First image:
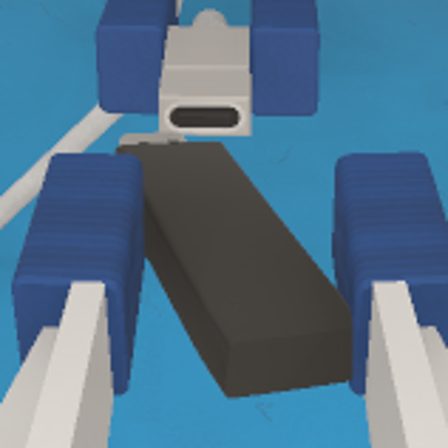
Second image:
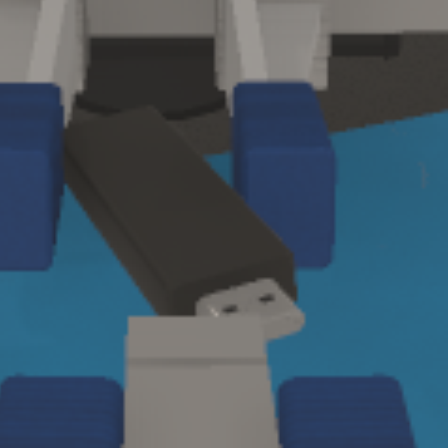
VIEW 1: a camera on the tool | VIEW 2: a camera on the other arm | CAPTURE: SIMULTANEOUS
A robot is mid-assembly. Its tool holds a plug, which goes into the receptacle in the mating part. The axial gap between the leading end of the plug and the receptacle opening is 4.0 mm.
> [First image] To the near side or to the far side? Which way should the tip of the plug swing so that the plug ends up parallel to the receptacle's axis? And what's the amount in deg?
5 degrees to the near side

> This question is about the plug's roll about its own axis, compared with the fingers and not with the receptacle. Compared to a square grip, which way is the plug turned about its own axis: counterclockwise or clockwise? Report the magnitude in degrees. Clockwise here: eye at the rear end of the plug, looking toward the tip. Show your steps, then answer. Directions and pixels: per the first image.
Across its tip, its midline runs from [118, 141] to [183, 139]
Square in the fingers, that would run from [118, 145] to [183, 136]
So it's rolled about 6° clockwise
Final answer: 6 degrees clockwise

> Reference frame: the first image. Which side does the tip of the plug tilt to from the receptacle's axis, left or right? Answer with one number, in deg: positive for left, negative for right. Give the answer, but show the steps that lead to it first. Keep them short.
Tip at [151, 140]
30 mm back along its center line: [230, 265]
If it were straight, that would be at [129, 284]
The difference has a component of 98.4 px right
At about 10.18 px/mm, that's 98.4 / 10.18 = 9.7 mm
Its rear end leans asin(9.7 / 30) = 19° that way, so its tip points left
Final answer: 19

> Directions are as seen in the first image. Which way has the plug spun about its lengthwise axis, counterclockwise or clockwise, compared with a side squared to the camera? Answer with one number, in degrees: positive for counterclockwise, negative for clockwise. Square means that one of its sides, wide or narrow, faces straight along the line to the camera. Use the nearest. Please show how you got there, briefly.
Across its tip, its midline runs from [118, 141] to [183, 139]
Square to the camera, that would run from [122, 157] to [179, 123]
So it's rolled about 33° clockwise
Final answer: -33

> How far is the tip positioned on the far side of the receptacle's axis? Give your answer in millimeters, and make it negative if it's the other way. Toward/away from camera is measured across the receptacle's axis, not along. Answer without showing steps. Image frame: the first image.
2.0

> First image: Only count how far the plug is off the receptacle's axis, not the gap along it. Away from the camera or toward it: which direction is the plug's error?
Away from the camera.

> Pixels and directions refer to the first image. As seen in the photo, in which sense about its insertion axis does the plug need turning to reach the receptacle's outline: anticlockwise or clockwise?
anticlockwise
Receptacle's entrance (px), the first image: [204, 117]
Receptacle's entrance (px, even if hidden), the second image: [194, 342]
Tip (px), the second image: [264, 332]
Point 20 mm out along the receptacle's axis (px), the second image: [189, 247]
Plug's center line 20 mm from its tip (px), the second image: [187, 239]
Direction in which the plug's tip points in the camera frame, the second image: [0.37, 0.20, -0.91]
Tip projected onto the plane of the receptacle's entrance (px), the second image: [267, 353]
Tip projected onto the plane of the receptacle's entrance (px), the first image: [153, 125]
